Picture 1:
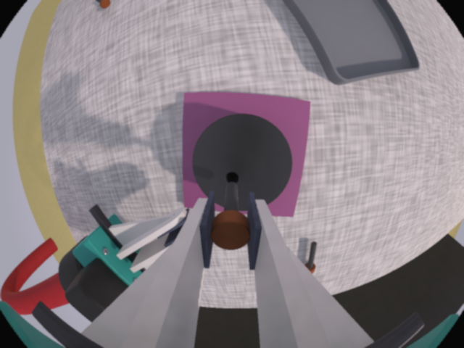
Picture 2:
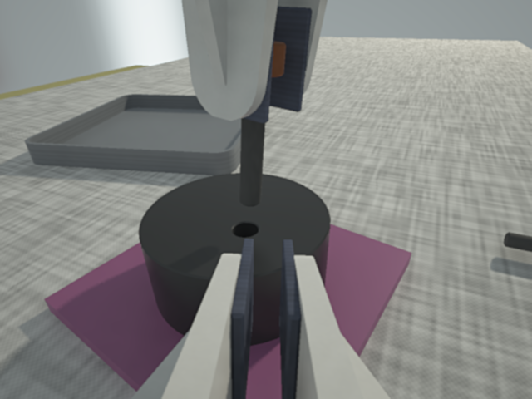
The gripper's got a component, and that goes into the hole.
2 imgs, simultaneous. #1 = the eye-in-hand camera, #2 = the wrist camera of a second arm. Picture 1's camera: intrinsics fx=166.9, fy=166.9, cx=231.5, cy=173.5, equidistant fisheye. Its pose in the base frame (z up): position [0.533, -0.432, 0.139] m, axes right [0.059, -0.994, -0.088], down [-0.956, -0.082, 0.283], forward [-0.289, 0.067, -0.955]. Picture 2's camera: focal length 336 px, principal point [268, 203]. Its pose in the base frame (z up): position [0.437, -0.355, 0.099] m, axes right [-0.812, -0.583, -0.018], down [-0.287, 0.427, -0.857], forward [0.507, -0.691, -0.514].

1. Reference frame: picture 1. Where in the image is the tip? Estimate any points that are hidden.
[231, 186]
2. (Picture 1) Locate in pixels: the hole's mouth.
[232, 178]
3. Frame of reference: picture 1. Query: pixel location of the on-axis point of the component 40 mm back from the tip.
[230, 227]
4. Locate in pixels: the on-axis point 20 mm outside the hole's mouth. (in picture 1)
[228, 189]
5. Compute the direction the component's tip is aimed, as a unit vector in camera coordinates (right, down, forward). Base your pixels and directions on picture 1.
[0.01, -0.33, 0.94]
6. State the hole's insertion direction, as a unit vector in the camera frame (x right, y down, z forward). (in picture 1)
[0.09, -0.28, 0.96]
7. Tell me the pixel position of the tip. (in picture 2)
[249, 202]
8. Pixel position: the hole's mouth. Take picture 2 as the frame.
[245, 229]
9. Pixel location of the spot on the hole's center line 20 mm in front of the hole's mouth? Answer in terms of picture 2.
[241, 175]
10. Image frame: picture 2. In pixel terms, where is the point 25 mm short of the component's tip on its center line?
[253, 124]
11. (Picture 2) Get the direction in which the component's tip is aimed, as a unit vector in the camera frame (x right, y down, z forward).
[-0.06, 0.88, 0.48]
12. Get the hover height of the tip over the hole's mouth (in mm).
10.5 mm
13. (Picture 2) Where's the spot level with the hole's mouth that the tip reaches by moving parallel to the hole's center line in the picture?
[251, 229]
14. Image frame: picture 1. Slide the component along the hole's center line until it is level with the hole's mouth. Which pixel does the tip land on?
[233, 181]
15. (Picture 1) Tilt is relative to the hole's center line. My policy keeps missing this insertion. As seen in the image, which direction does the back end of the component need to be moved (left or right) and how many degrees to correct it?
Left, 5.0 degrees
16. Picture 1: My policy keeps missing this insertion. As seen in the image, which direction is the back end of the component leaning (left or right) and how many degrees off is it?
Right, 5.0 degrees
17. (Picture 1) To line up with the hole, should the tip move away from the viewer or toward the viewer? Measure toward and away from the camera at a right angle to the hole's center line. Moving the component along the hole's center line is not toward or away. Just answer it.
toward
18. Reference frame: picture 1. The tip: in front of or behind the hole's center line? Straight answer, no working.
behind
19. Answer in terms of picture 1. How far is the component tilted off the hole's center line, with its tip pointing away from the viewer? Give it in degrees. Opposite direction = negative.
-1.6
